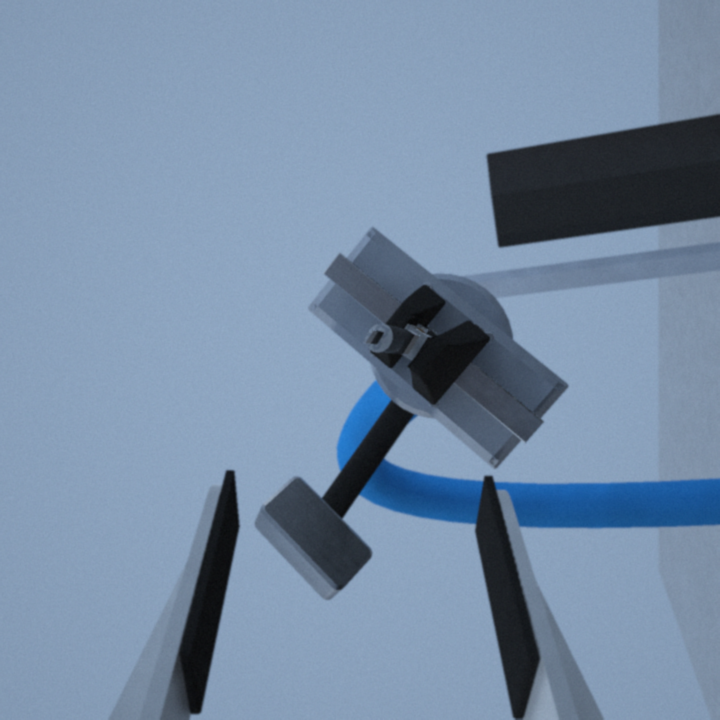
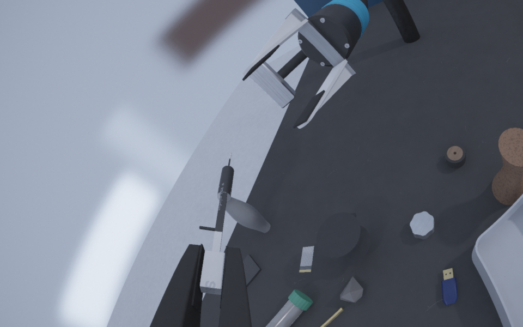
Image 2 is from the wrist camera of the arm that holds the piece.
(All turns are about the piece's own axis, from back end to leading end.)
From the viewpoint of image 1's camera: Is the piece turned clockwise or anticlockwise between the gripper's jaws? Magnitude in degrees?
Anticlockwise, 7°
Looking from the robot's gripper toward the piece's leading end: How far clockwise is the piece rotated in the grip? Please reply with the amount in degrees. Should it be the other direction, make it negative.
7
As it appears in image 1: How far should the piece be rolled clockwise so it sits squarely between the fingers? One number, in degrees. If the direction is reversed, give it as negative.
7
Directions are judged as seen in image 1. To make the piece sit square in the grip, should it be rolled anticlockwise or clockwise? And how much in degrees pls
Clockwise, 7°
